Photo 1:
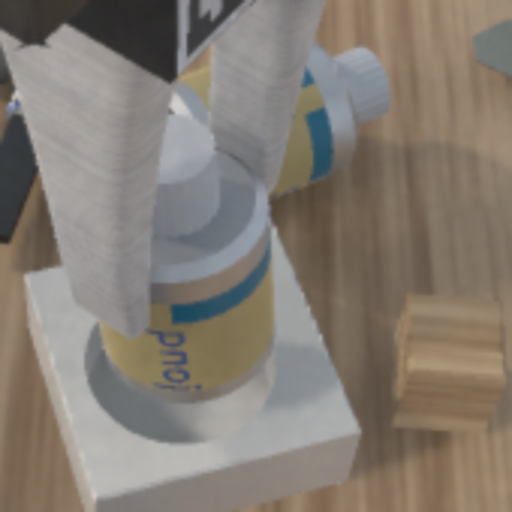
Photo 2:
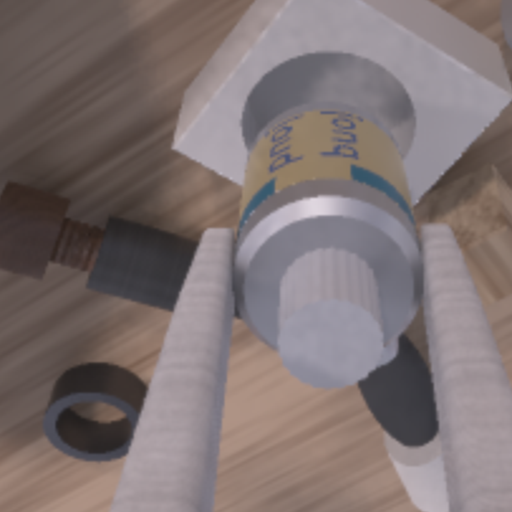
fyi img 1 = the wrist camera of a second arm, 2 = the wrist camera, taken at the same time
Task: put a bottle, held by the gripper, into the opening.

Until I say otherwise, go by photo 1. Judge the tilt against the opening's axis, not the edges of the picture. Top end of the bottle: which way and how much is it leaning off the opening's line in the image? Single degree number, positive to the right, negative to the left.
-7°
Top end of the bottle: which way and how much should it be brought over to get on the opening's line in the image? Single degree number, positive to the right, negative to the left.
7°
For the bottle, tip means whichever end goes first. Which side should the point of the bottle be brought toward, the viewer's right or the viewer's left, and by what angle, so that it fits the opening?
The viewer's left, 7°
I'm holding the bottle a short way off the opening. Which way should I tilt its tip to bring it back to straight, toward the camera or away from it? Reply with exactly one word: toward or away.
away
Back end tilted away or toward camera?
away
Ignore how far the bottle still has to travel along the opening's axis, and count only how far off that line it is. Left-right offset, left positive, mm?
-1.5 mm
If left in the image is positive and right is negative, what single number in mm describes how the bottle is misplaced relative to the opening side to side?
-1.5 mm
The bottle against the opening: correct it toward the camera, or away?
away
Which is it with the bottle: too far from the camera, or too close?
Too close to the camera, 2.1 mm.
